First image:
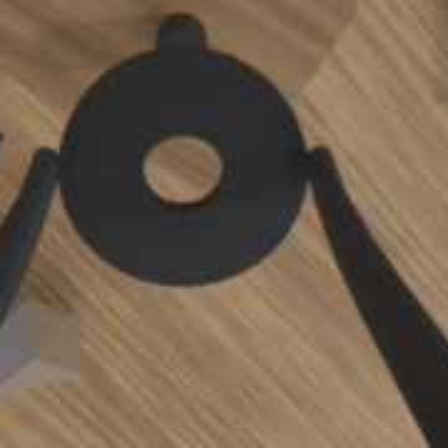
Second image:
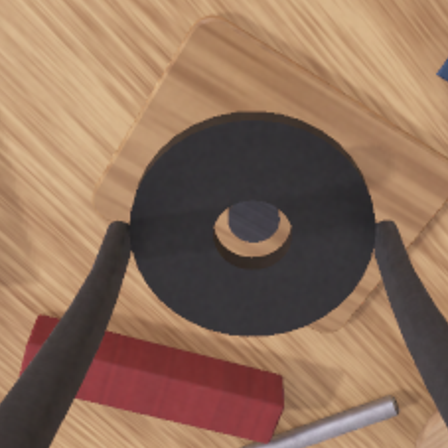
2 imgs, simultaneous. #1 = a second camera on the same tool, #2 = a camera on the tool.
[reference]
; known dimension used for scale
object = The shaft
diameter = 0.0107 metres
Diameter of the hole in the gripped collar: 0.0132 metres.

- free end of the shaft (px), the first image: (181, 59)
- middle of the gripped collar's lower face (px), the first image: (182, 165)
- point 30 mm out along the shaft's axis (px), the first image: (181, 101)
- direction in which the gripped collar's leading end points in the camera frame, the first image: [-0.01, -0.32, 0.95]
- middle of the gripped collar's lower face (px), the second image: (252, 223)
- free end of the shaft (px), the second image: (253, 219)
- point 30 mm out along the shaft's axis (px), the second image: (254, 300)
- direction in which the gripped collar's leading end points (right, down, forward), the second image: [-0.01, -0.47, 0.88]
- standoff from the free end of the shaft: 25 mm
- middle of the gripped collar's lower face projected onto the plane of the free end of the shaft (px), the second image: (252, 163)
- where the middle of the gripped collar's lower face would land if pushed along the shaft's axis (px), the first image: (182, 121)

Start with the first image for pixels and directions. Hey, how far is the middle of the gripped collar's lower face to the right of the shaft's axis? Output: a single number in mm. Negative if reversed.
0

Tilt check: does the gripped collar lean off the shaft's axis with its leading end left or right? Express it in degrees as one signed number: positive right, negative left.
0.0

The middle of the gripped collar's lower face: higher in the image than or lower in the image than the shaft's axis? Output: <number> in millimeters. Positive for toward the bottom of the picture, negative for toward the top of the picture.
+12
